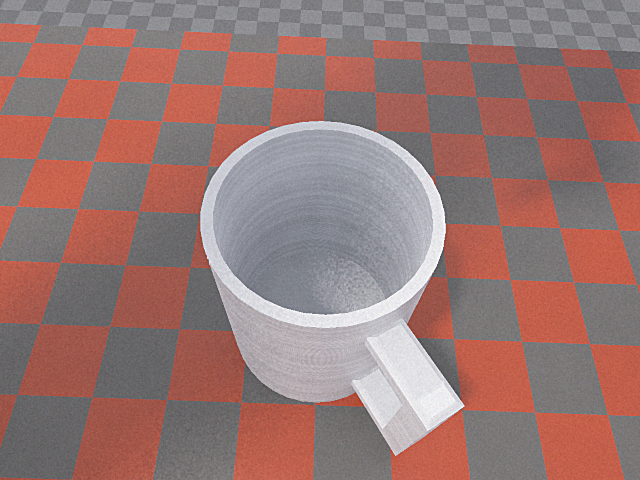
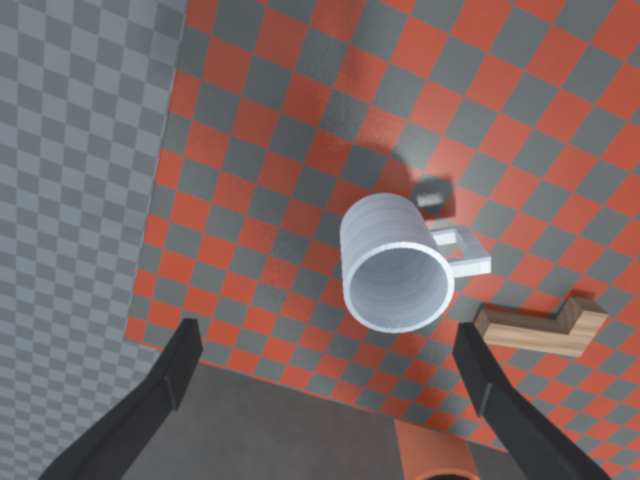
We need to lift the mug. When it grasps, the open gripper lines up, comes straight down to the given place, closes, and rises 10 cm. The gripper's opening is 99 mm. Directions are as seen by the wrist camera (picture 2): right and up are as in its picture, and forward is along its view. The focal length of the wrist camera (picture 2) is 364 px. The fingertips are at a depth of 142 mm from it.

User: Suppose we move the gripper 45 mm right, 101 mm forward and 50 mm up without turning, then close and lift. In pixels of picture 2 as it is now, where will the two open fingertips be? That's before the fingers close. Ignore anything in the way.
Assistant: (316, 220) and (465, 221)

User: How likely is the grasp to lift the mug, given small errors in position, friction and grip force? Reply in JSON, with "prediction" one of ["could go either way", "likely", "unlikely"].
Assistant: {"prediction": "unlikely"}

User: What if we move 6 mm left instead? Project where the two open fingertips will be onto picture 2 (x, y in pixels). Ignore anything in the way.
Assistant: (184, 334) and (438, 338)

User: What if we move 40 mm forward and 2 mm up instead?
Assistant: (226, 310) and (425, 313)

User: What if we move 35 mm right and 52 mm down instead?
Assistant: (290, 467) and (546, 473)

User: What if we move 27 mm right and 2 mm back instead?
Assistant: (268, 335) and (527, 339)

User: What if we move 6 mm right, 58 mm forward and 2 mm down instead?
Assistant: (245, 310) and (426, 312)

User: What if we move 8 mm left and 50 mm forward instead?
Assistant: (216, 309) and (404, 312)

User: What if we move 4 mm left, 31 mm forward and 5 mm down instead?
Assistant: (213, 327) and (421, 330)
